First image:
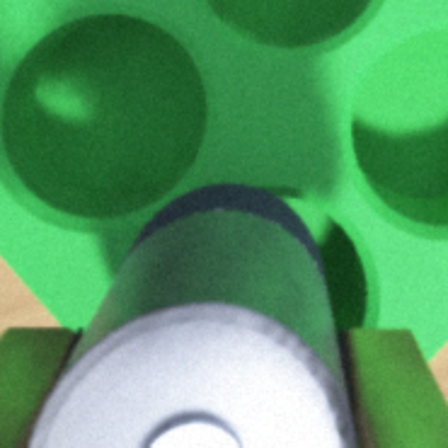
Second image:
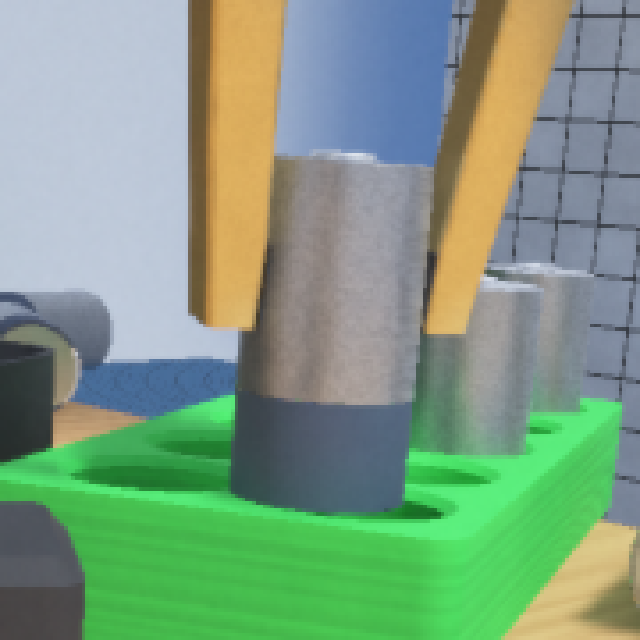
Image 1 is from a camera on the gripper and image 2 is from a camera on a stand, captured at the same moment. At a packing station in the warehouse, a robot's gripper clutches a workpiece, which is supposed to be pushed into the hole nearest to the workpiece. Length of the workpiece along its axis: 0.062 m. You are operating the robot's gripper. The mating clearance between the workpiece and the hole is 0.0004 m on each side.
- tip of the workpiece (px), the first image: (223, 285)
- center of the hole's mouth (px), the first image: (268, 303)
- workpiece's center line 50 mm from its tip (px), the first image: (201, 426)
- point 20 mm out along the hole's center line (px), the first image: (267, 349)
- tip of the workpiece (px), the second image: (316, 496)
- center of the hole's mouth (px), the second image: (358, 499)
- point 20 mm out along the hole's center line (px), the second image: (367, 393)
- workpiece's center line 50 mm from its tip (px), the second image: (337, 223)
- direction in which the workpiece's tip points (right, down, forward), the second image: [-0.07, 0.96, 0.28]
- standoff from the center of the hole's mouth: 0.1 mm
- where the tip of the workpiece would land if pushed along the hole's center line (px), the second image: (316, 497)
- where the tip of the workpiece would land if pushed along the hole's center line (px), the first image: (223, 285)
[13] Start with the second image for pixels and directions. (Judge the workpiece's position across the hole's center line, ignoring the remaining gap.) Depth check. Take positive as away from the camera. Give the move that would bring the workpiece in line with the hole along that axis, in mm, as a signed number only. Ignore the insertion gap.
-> +1.2
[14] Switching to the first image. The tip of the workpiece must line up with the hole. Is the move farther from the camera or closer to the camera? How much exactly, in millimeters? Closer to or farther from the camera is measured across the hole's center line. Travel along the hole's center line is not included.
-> farther, 2.7 mm
